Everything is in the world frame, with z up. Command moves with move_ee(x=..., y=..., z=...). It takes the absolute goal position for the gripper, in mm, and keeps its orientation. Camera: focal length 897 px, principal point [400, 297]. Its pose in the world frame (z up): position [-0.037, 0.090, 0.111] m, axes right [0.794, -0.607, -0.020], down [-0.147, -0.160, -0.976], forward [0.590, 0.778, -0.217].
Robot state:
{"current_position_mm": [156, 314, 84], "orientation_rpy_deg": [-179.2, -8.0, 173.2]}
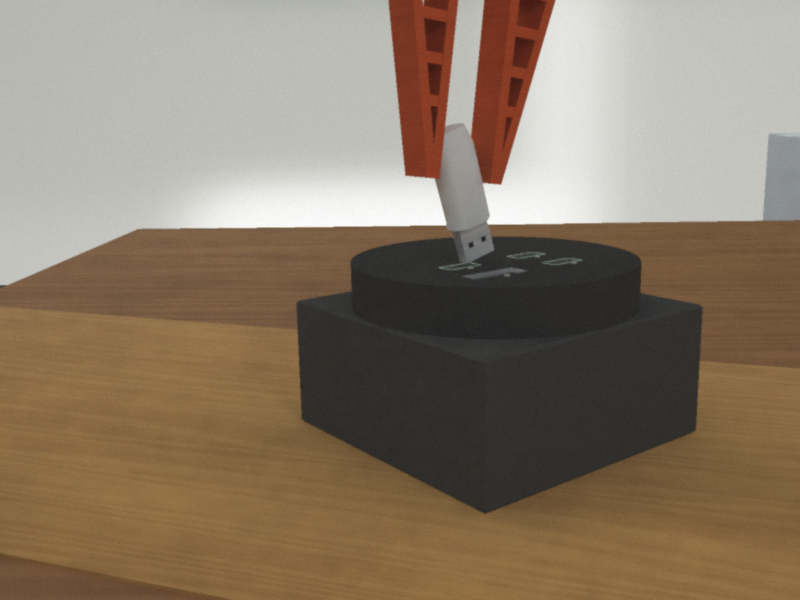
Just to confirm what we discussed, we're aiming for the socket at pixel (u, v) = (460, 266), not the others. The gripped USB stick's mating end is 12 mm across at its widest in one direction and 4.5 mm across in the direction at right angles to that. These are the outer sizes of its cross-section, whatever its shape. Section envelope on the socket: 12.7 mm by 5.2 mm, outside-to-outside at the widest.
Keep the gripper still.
move_ee(x=156, y=314, z=84)
